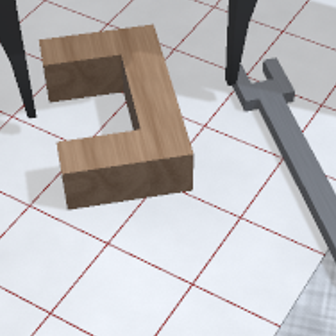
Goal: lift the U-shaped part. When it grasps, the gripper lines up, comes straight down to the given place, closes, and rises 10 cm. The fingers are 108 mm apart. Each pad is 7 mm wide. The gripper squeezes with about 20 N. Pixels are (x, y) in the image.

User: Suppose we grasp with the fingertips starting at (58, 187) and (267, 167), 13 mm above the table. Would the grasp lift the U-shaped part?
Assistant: No
